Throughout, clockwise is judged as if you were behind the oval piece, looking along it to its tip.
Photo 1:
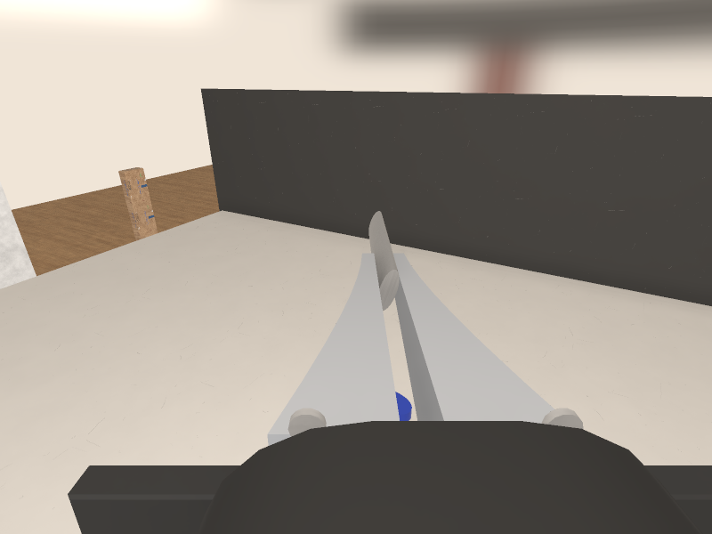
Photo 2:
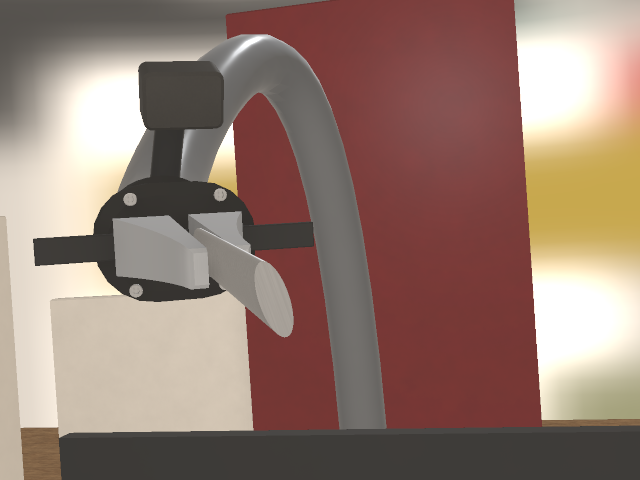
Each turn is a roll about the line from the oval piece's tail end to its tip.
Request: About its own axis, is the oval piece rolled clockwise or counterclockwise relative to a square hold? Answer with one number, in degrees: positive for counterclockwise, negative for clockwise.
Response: -17
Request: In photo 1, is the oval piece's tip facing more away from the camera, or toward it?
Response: away
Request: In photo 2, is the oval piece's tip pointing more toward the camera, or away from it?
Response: toward
